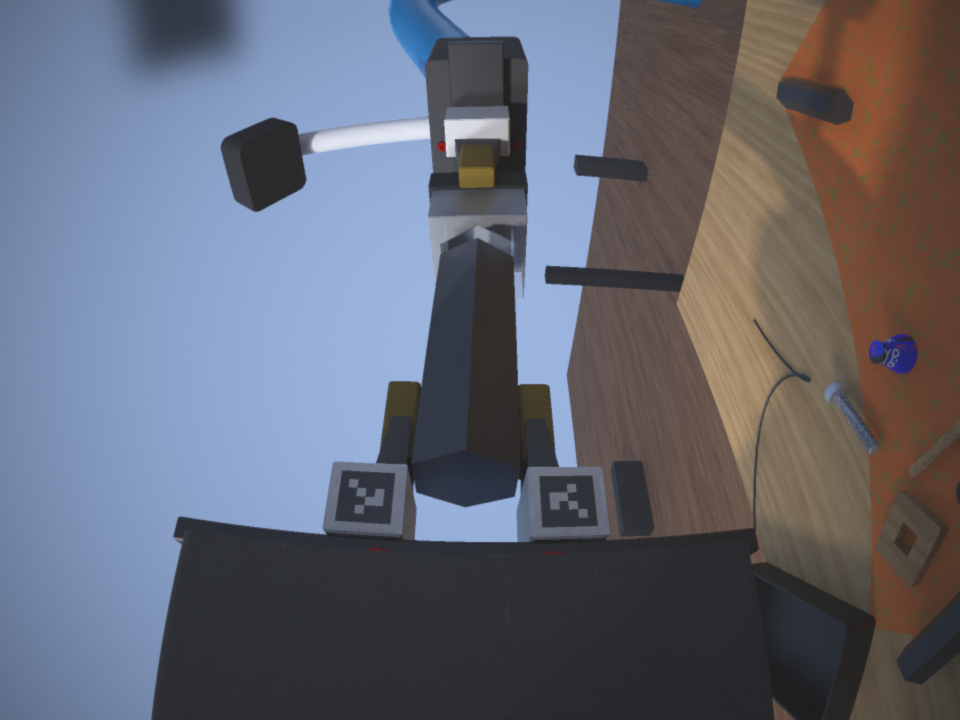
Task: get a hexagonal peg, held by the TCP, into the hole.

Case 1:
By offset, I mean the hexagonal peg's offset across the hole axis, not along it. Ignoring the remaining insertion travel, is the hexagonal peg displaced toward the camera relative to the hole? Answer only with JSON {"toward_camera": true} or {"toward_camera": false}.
{"toward_camera": true}
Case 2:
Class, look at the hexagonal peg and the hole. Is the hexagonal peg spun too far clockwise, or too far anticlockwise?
clockwise
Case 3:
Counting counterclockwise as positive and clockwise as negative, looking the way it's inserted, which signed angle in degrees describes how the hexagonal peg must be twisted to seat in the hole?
3°
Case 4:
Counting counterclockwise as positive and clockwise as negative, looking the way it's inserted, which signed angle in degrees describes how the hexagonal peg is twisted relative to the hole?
-3°
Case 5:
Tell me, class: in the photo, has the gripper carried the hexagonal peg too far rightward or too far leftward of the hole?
It has carried it too far leftward.
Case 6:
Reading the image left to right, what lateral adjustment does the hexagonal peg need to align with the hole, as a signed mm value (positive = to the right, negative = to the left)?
+0.8 mm
